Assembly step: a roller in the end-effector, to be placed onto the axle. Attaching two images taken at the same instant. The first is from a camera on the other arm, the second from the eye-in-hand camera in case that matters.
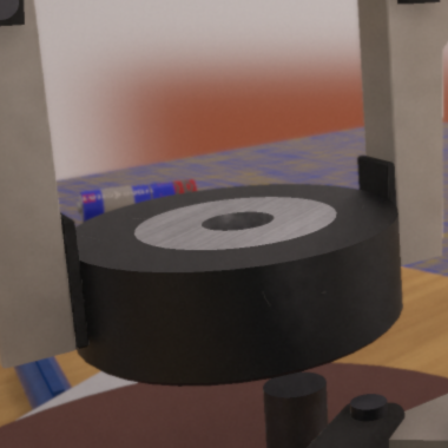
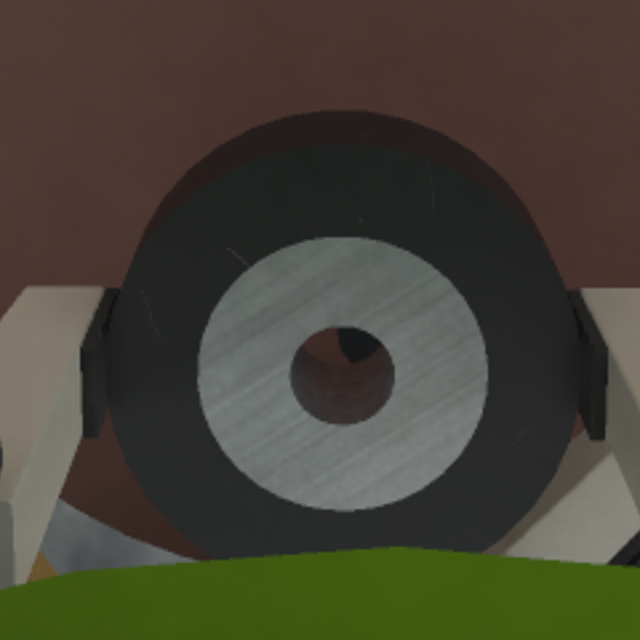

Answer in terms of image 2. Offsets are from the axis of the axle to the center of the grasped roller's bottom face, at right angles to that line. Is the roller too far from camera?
No

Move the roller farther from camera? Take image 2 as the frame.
Yes

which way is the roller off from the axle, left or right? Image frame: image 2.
left

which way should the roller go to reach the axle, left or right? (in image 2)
right

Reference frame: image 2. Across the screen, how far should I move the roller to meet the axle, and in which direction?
4.0 mm to the right
